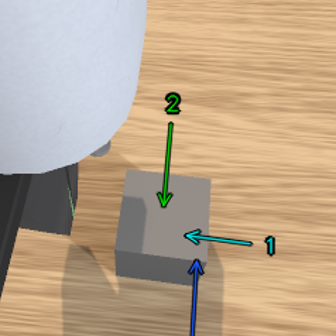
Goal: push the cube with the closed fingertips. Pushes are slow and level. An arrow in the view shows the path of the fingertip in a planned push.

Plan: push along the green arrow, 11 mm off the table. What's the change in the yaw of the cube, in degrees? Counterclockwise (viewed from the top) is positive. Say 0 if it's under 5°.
0
